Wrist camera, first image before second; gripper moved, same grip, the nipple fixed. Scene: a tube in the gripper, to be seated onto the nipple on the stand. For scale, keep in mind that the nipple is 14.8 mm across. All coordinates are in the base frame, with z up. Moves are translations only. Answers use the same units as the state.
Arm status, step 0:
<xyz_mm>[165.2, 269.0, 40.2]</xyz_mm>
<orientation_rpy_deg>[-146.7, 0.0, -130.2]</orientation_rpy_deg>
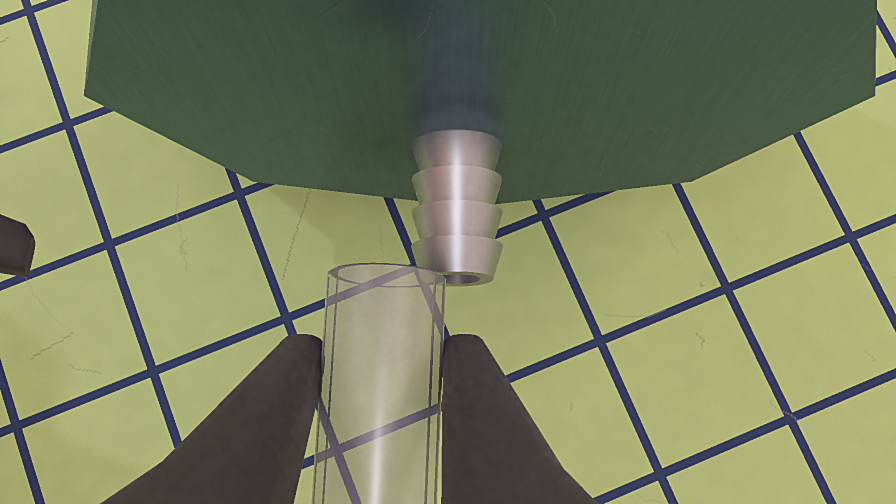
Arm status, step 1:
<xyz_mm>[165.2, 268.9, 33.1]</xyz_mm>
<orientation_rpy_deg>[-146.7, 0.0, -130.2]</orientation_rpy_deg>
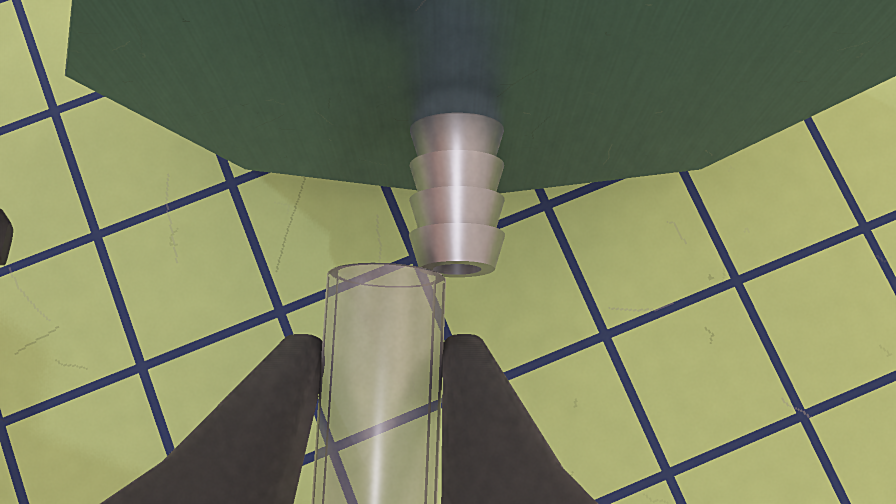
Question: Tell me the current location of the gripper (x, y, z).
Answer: [165.2, 268.9, 33.1]

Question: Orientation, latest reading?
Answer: [-146.7, 0.0, -130.2]
